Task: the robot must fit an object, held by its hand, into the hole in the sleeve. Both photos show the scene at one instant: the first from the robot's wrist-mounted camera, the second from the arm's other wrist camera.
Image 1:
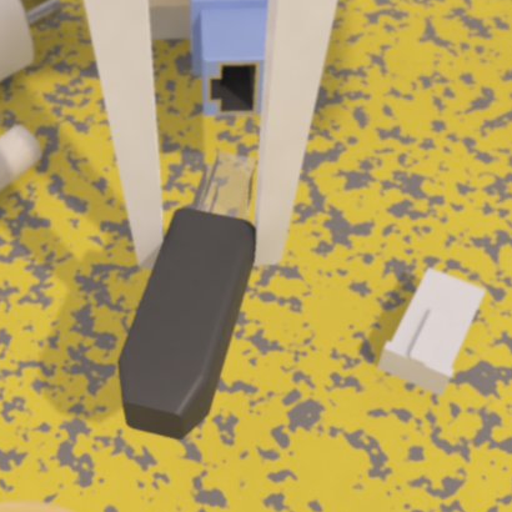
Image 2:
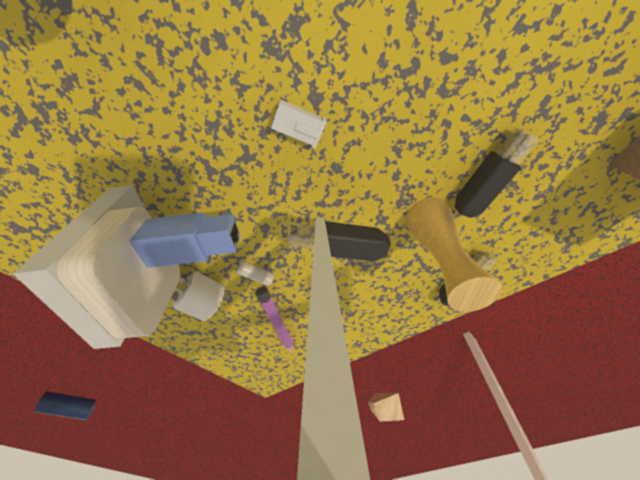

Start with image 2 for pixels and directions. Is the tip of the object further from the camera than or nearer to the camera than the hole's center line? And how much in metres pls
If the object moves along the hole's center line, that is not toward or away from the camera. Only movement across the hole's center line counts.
0.002 m nearer
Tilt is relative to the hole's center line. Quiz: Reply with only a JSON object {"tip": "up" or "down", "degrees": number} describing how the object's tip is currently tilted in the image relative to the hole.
{"tip": "up", "degrees": 13}
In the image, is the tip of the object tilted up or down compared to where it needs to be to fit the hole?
up
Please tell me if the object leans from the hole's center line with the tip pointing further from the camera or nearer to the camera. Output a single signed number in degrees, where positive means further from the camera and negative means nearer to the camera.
-10
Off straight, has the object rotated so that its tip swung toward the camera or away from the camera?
Toward the camera
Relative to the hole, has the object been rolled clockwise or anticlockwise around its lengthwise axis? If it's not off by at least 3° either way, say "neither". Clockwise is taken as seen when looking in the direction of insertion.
neither
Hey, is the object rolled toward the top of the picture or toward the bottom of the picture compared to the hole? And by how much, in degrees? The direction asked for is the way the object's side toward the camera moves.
0°
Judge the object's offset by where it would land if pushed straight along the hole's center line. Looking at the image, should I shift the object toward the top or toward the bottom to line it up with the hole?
Shift it toward the top of the image.
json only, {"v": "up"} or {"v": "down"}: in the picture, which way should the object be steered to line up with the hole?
{"v": "up"}
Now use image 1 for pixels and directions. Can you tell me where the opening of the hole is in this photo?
(237, 88)
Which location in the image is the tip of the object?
(235, 176)
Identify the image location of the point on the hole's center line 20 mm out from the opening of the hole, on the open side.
(243, 157)
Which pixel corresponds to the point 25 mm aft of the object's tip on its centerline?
(200, 282)
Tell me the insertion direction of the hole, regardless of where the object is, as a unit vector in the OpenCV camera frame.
[-0.03, -0.85, 0.53]
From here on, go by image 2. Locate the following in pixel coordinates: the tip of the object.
(289, 234)
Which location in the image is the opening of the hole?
(234, 232)
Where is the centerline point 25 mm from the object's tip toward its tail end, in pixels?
(336, 239)
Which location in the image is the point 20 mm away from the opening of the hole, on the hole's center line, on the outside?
(271, 228)
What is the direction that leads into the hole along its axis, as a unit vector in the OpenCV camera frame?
[-0.99, 0.11, 0.07]
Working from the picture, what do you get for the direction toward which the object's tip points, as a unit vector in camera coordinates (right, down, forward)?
[-0.99, -0.11, -0.12]
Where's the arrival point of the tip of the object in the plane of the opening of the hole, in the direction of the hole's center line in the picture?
(234, 240)
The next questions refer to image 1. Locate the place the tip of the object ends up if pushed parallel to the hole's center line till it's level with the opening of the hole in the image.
(228, 72)
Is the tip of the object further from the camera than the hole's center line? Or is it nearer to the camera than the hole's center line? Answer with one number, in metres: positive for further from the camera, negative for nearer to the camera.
-0.004
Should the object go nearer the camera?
No
